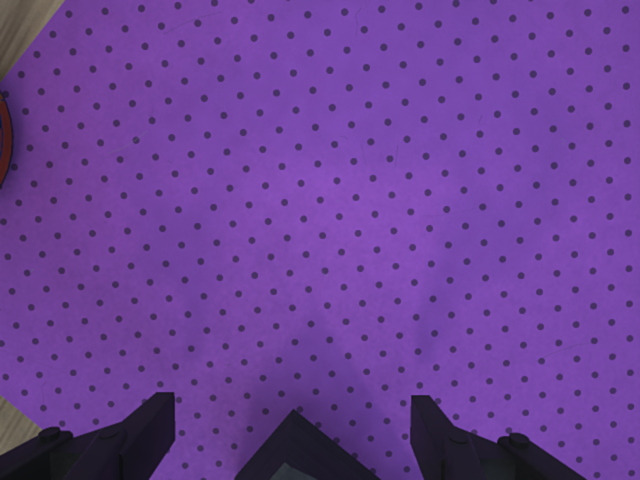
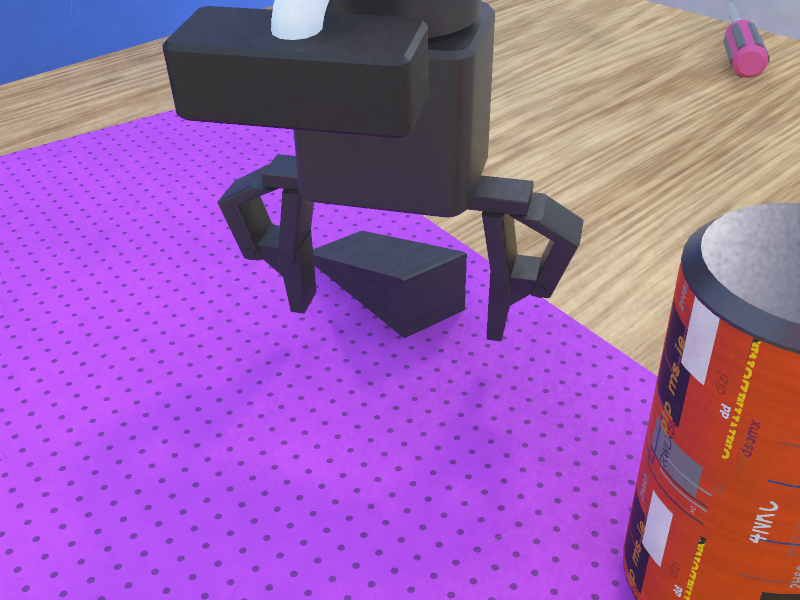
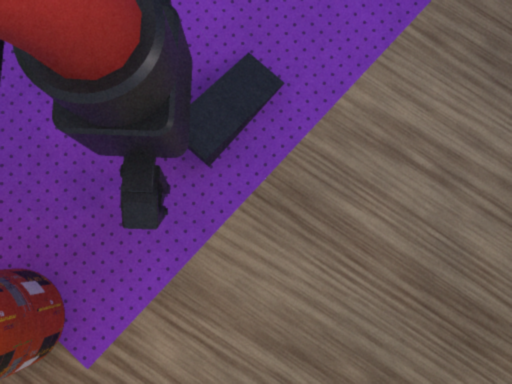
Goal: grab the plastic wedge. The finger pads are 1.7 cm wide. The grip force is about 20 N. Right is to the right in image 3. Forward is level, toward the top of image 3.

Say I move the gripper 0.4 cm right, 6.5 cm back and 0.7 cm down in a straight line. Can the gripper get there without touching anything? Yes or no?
No
